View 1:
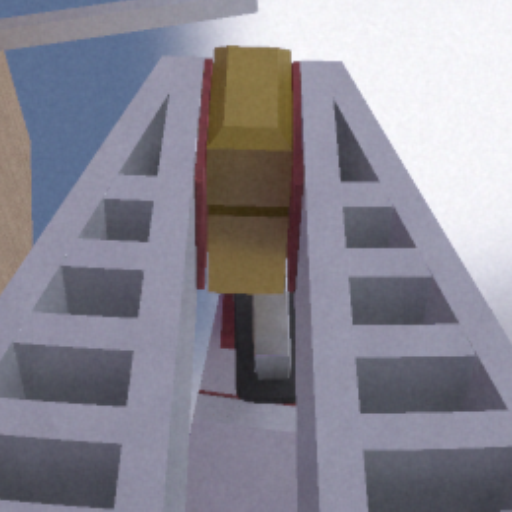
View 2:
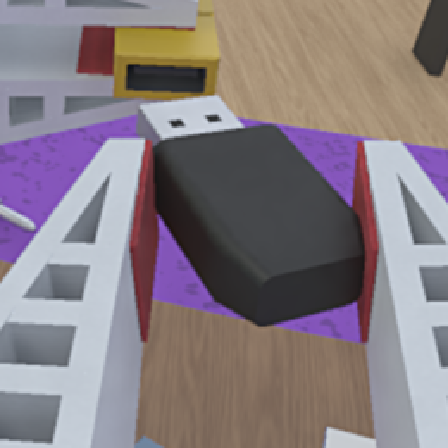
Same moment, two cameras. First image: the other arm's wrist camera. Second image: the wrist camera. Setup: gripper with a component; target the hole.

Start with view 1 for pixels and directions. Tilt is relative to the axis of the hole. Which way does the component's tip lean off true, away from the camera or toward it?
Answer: Toward
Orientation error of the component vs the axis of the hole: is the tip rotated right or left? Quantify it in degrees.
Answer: Left, 2°
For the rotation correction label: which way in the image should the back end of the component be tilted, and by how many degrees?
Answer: Left, 2°
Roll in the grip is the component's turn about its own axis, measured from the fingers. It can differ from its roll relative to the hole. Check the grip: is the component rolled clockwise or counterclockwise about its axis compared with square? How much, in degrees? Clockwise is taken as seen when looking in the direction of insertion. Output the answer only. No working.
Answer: Clockwise, 9°
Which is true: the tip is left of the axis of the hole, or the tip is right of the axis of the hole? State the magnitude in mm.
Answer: Right, 3 mm
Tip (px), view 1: (270, 310)
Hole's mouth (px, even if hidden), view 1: (247, 243)
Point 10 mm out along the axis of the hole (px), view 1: (245, 297)
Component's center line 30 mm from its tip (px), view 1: (272, 370)
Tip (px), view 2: (176, 113)
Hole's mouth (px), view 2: (165, 79)
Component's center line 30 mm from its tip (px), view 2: (278, 246)
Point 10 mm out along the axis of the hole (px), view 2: (167, 116)
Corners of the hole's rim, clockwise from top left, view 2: (126, 63), (207, 67), (204, 94), (124, 90)
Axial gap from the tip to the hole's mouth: 14 mm
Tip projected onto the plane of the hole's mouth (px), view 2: (173, 61)
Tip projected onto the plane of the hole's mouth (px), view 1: (274, 237)
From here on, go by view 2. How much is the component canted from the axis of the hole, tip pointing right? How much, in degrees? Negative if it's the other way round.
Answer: -20
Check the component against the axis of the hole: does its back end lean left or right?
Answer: Right
